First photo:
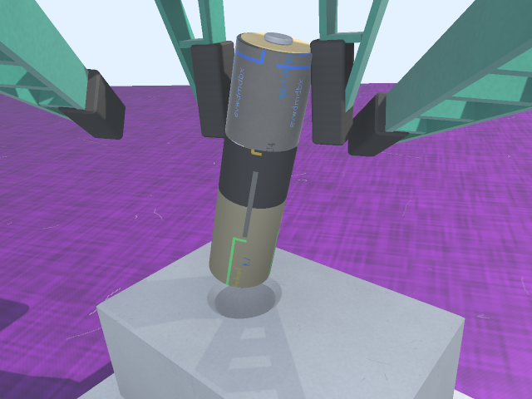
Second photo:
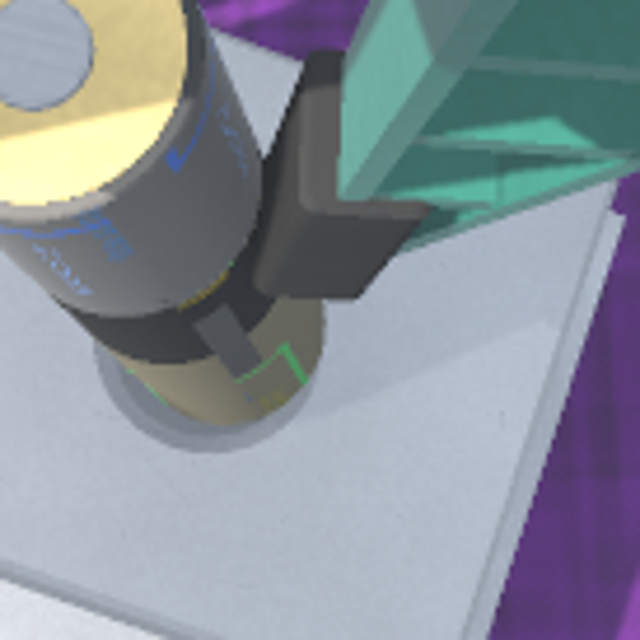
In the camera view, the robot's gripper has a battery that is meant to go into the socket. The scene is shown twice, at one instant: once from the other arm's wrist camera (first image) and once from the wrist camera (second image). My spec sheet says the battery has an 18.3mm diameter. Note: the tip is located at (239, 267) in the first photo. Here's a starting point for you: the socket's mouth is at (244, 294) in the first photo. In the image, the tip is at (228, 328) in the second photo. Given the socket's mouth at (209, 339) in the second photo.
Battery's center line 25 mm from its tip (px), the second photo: (177, 255)
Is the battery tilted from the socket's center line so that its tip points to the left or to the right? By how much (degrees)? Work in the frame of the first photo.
Left, 12 degrees
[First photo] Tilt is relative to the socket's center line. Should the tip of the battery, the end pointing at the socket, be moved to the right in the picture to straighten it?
Yes
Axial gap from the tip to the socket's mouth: 9.0 mm
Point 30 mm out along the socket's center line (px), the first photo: (235, 204)
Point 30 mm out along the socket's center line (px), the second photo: (240, 269)
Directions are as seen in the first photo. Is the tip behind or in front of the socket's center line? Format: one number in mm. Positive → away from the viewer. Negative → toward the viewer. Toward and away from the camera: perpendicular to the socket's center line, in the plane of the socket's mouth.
+1.1
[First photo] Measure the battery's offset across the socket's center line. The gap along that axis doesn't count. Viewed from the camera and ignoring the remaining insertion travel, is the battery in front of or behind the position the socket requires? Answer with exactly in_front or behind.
behind
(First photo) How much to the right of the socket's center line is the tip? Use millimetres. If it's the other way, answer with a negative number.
-0.6
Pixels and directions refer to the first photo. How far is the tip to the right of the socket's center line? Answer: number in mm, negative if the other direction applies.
-0.6
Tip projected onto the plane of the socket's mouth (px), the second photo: (219, 346)
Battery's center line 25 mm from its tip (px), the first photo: (251, 195)
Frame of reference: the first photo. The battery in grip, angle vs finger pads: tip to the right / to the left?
Left
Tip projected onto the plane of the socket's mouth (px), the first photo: (242, 292)
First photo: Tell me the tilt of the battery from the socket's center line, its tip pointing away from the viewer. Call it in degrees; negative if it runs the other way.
+9
